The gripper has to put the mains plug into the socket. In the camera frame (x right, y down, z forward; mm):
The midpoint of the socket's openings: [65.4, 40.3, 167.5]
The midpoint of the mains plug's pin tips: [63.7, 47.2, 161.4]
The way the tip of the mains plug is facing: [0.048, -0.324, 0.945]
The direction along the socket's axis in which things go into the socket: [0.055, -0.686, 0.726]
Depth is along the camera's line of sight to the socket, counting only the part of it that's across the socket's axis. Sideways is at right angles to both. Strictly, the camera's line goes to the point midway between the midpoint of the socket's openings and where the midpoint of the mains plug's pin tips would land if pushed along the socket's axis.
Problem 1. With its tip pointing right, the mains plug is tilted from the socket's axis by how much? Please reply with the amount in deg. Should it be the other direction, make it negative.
-9
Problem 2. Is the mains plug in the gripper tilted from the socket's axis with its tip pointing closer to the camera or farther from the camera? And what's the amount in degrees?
farther, 23 degrees
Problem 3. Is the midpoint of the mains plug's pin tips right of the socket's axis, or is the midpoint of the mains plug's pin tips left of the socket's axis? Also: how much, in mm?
left, 1.4 mm
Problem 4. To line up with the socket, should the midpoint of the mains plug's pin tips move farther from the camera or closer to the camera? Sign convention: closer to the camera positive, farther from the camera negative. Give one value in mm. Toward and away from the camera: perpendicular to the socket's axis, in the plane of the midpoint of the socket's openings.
0.4
